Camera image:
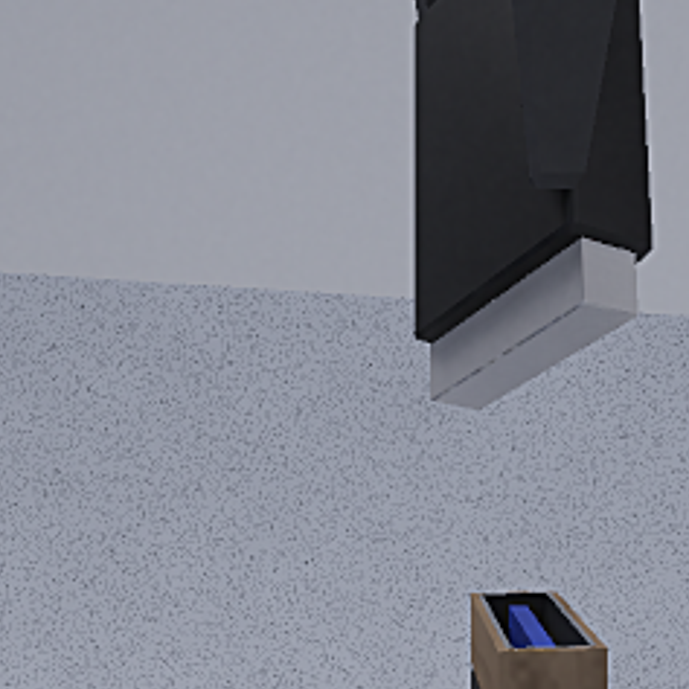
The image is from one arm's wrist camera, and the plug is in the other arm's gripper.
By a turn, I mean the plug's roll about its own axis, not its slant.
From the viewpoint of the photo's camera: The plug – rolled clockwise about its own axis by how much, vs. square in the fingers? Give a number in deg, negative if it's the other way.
17.7
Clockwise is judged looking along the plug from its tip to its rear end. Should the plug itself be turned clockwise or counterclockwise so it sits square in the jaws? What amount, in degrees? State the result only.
counterclockwise, 17.7°
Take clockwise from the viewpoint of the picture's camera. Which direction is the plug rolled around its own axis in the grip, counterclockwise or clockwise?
clockwise
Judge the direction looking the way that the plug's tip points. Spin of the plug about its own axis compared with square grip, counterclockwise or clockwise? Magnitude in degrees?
counterclockwise, 17.7°
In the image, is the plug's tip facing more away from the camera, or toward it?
toward
